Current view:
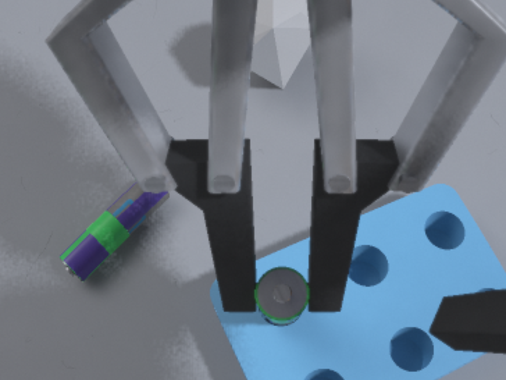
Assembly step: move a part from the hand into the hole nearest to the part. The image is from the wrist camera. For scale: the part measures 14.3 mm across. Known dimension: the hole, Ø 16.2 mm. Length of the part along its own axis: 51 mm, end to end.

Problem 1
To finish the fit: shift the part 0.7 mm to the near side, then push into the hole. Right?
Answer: Not yet. That move goes the wrong way. Tilt the part's top 14 degrees to the far side, pivoting on its tip. Shift the part 0.7 mm to the far side. Then guide it straight in.
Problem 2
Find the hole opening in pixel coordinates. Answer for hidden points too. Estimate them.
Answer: (280, 304)
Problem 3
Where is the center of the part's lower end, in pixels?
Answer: (281, 304)
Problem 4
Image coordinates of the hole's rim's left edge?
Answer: (257, 304)
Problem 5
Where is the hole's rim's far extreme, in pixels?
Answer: (280, 282)
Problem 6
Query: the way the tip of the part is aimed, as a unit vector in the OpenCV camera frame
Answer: [0.00, 0.06, 1.00]
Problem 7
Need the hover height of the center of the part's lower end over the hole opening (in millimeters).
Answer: 1.7 mm
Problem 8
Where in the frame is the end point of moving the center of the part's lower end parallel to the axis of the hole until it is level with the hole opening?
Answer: (281, 306)
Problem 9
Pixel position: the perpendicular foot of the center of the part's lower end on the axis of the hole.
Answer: (280, 302)
